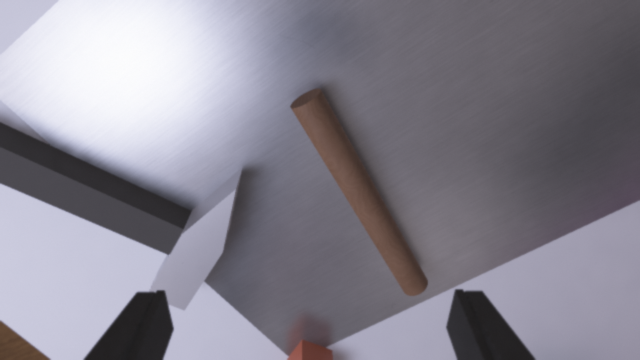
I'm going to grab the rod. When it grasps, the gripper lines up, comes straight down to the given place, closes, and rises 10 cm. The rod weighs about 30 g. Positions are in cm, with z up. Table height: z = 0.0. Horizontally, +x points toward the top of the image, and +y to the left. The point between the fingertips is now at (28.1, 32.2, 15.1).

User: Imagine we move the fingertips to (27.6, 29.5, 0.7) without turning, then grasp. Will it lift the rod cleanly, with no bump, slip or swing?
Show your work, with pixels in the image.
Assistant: Open fingertips: (288, 127) and (423, 128)
Their height above the table: 0.7 cm
Way in: clear.
The fingers overlap it by 1.3 cm from their tips.
Width at the pads: 2.8 cm
Once gripped, the pads press on it head-on.
Weight: about 30 g
Center of mass: (367, 204), 6.0 cm horizontally from the middle of where it's gripped
The pads can hold that.
Answer: Yes.

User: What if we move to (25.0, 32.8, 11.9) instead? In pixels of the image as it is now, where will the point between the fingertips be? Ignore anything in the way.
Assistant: (297, 303)

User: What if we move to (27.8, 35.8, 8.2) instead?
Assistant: (227, 194)
